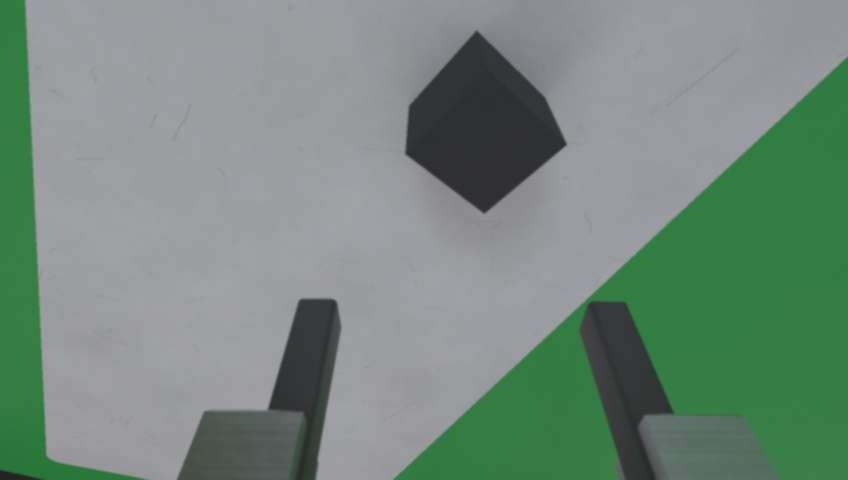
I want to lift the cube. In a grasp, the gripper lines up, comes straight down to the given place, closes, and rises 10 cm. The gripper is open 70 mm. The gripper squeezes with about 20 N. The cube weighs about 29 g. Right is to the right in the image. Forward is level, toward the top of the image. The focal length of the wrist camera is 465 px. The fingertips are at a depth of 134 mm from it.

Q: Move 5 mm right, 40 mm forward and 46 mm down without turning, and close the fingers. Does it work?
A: Yes
